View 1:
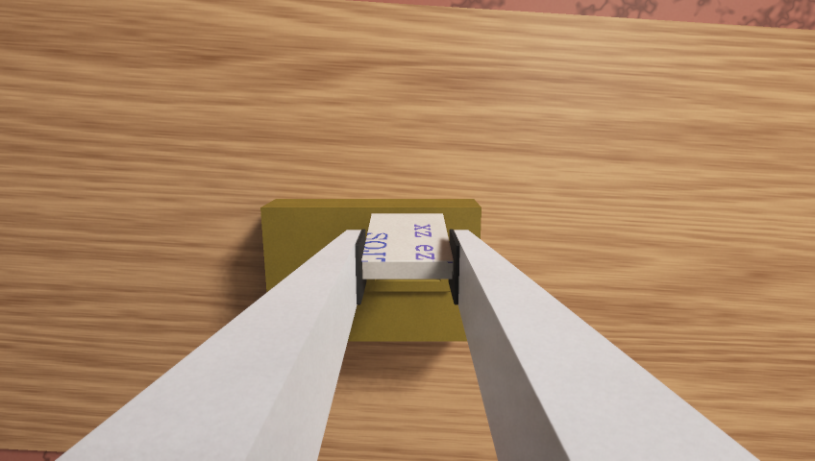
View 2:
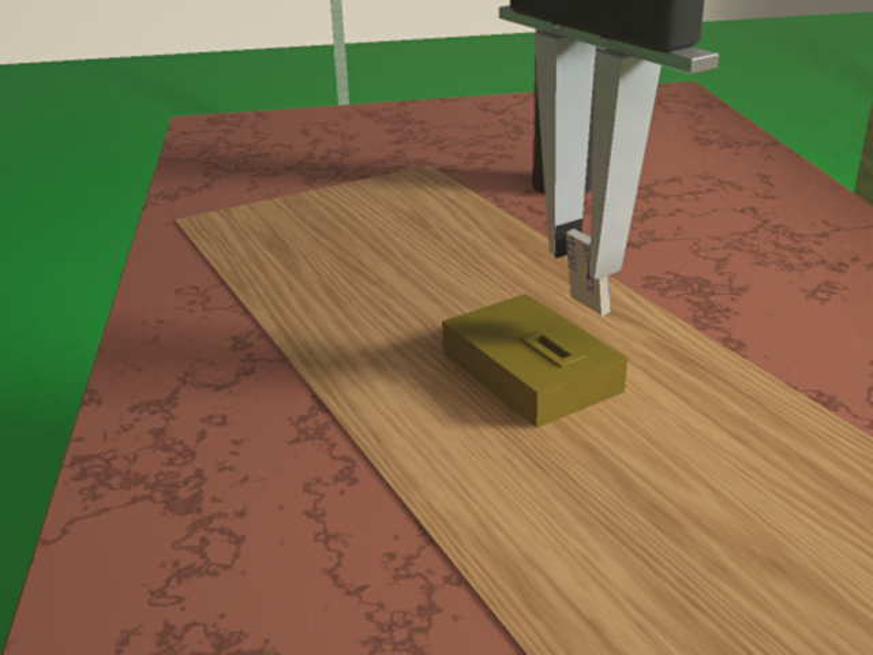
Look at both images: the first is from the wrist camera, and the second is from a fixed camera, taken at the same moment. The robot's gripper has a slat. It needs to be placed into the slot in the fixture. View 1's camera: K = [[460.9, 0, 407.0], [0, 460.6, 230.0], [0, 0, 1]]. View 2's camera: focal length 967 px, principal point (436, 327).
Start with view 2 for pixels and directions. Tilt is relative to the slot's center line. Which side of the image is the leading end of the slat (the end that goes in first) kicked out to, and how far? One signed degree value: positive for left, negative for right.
-6°

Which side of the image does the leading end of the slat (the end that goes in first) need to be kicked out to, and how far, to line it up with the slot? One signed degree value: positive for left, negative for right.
6°

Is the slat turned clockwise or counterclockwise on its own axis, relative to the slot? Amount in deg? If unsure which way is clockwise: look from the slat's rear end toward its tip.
0°

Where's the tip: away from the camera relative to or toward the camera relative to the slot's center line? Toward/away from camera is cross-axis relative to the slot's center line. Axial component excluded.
away

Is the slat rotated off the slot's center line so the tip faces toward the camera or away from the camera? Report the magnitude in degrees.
away, 5°

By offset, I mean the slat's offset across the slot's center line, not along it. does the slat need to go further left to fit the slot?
yes
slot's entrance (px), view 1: (407, 273)
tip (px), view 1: (407, 220)
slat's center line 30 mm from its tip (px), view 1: (407, 255)
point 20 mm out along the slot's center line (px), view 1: (407, 290)
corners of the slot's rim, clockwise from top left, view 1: (375, 266), (439, 266), (439, 280), (376, 280)
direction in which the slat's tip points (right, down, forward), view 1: [0.00, -0.36, 0.93]
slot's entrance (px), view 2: (551, 345)
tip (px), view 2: (590, 304)
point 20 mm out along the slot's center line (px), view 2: (552, 312)
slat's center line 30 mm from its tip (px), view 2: (586, 255)
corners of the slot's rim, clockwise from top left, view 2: (532, 337), (541, 334), (571, 354), (562, 358)
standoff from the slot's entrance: 17 mm
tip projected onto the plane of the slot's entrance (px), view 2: (588, 332)
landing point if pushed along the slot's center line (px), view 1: (407, 212)
